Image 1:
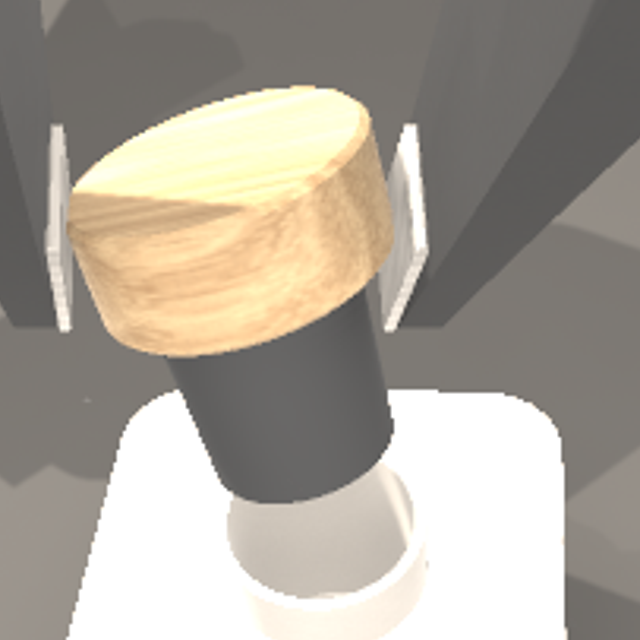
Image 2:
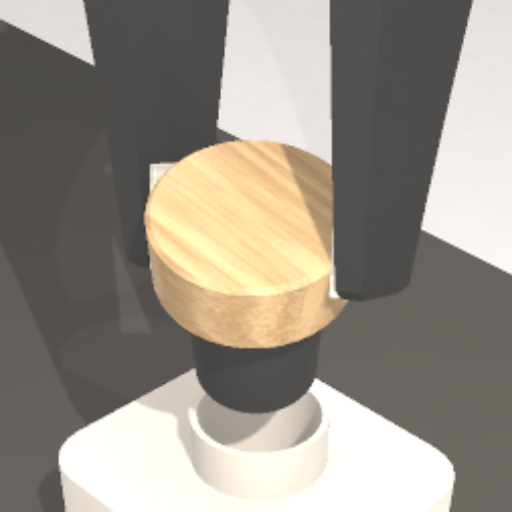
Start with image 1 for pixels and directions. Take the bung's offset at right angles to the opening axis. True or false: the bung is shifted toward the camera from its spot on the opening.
False
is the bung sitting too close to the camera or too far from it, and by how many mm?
too far from the camera, 2.7 mm
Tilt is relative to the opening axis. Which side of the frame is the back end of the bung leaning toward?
Left
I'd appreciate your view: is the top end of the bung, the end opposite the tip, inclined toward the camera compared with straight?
No
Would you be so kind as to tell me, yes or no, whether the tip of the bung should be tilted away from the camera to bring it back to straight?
Yes
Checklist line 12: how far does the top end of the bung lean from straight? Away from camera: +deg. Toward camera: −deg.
15°
